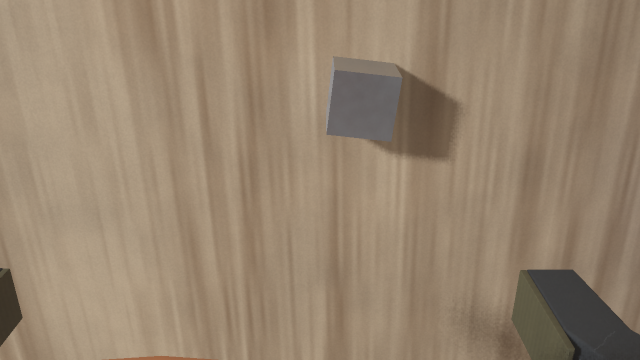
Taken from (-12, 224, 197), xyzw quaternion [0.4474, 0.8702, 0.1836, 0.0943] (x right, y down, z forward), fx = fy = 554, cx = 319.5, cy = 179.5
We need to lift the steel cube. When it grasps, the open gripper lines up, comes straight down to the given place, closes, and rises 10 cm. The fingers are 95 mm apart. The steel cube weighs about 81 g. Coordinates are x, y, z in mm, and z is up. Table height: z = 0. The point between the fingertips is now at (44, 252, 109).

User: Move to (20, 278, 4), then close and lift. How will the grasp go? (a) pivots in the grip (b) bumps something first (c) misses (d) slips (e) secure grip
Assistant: e

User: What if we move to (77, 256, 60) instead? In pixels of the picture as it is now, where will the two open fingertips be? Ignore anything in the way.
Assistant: (67, 276) and (393, 277)

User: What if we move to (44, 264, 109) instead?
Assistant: (74, 322) and (559, 323)
